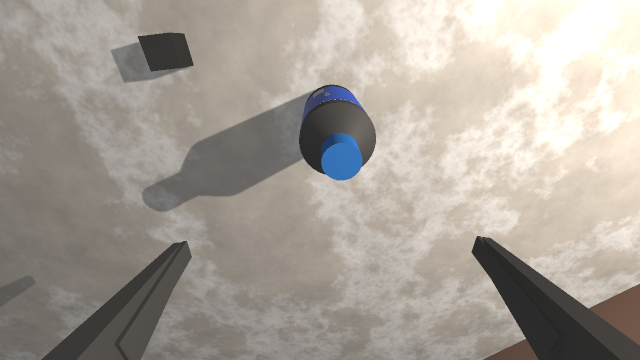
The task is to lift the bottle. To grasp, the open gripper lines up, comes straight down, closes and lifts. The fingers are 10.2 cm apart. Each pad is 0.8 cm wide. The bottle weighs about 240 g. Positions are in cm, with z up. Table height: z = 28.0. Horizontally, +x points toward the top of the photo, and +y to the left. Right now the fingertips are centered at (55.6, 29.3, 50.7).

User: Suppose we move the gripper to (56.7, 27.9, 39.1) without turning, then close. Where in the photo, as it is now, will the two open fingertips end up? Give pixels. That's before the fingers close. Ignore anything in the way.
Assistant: (273, 126) and (412, 124)

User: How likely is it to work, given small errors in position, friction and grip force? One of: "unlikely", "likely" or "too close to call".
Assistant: unlikely

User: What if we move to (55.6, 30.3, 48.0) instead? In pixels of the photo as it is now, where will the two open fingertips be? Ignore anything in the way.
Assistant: (193, 207) and (421, 203)

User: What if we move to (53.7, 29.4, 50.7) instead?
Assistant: (199, 285) and (458, 280)

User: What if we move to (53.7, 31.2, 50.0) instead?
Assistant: (162, 272) and (407, 267)

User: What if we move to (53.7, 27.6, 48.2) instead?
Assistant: (257, 242) and (470, 239)

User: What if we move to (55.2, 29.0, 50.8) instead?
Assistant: (199, 259) and (482, 254)

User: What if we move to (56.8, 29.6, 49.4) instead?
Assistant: (190, 199) and (458, 195)

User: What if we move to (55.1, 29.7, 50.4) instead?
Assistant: (185, 255) and (455, 250)

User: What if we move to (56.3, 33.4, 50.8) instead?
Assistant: (64, 234) and (363, 230)
